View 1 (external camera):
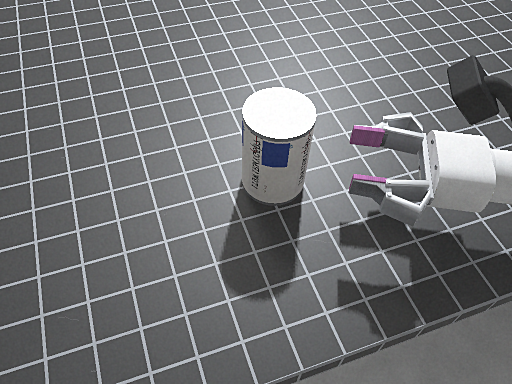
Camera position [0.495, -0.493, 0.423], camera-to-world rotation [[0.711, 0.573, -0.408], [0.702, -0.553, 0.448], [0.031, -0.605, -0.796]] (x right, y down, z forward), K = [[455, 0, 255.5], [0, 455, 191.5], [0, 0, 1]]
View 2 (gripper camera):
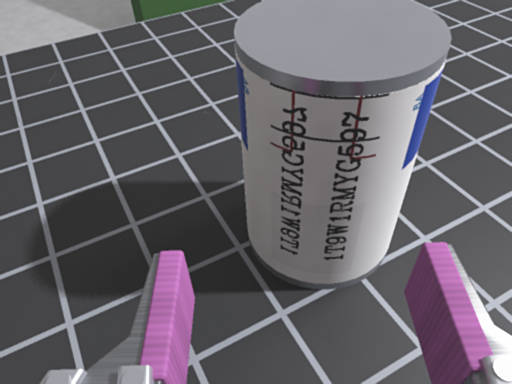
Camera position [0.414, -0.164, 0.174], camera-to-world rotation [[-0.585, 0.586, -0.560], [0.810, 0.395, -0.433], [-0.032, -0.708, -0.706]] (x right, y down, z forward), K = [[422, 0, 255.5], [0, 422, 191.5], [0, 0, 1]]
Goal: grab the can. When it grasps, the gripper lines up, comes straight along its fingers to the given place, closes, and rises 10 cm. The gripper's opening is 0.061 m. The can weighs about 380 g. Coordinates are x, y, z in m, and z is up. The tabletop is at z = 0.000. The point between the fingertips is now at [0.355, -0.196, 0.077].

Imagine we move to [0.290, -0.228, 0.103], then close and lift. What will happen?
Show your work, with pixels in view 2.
Open fingertips: [235, 59] and [410, 52]
Their height above the table: 0.103 m
Way in: a finger hits the can at [434, 62].
Answer: A finger hits the can on the way in.
